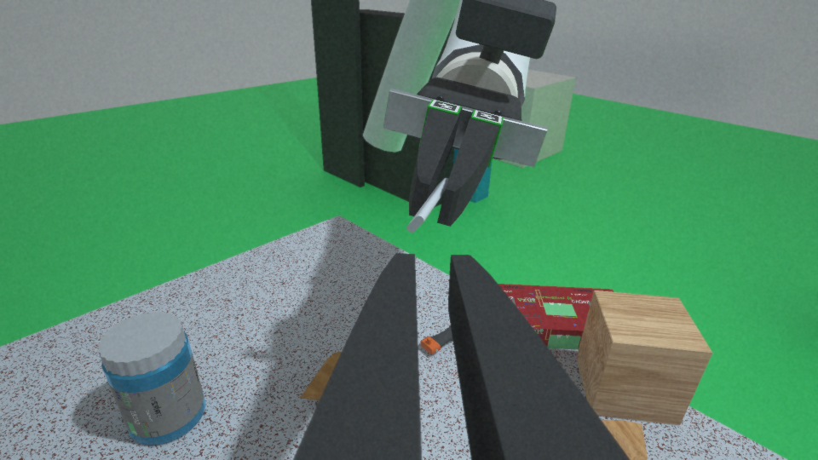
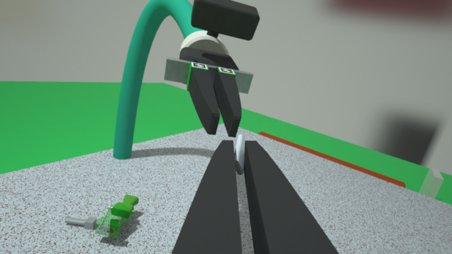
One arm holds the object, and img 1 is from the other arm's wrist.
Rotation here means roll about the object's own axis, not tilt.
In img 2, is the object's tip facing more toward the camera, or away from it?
away
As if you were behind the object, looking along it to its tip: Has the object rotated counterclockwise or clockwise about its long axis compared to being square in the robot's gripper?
counterclockwise
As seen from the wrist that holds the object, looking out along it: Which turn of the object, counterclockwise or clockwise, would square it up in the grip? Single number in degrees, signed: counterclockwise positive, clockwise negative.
-28
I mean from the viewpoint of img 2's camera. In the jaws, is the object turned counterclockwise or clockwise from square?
counterclockwise
